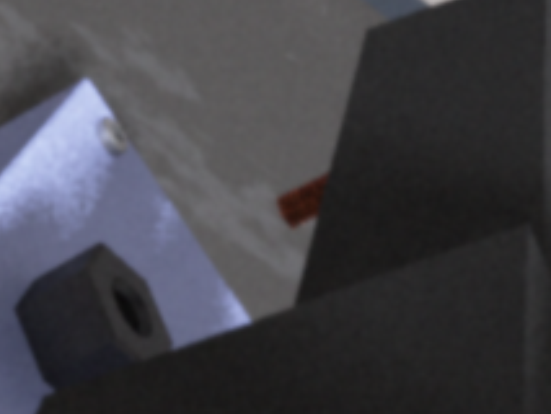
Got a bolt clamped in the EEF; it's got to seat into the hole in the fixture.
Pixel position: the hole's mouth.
(132, 307)
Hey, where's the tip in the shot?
(285, 213)
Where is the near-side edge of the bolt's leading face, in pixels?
(280, 215)
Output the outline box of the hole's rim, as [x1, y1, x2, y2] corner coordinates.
[116, 284, 147, 330]
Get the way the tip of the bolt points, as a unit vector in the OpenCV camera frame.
[-0.89, 0.45, 0.00]
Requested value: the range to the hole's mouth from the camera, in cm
15.3 cm
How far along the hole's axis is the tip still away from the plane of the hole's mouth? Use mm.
14.0 mm
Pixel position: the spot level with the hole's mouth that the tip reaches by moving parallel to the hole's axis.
(132, 300)
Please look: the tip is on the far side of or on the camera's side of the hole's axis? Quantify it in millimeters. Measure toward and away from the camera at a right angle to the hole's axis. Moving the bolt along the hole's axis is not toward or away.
far side, 0.9 mm
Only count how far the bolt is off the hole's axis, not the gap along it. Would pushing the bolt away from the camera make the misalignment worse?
Yes
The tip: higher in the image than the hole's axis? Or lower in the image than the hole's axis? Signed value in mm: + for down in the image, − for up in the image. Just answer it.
-0.5
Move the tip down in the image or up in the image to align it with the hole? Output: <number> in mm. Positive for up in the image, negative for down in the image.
-0.5
